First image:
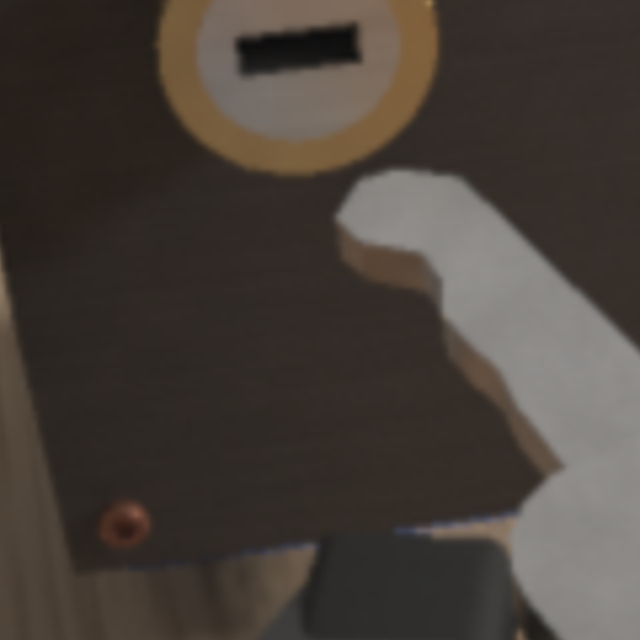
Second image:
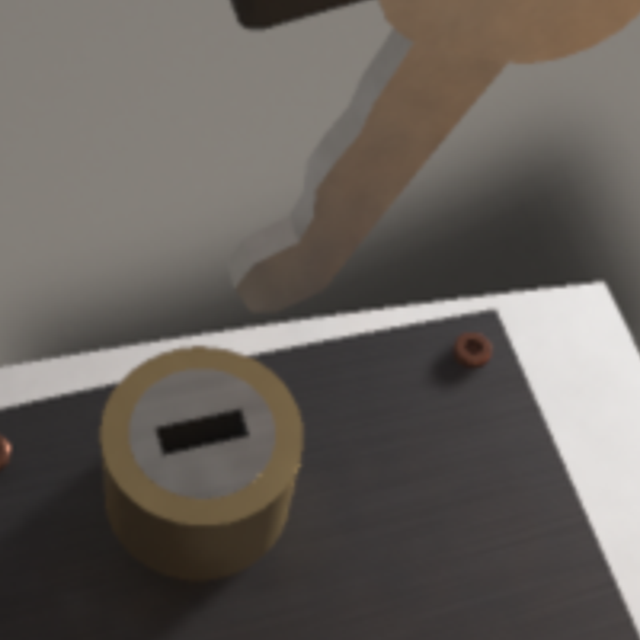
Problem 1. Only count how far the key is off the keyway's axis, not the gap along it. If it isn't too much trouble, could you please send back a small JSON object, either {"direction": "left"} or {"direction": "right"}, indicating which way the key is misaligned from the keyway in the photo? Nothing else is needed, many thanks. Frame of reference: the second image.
{"direction": "right"}
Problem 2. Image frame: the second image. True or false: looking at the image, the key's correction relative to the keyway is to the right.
False
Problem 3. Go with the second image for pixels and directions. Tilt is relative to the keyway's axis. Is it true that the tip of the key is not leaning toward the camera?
No
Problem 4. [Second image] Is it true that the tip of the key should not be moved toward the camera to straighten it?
Yes
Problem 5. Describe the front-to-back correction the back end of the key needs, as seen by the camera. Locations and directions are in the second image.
Leaning toward the camera
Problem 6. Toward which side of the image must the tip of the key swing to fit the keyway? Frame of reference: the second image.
Right
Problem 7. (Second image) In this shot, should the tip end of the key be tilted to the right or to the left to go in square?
It should be tilted to the right.
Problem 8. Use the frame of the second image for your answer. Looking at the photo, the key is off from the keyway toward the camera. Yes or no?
No
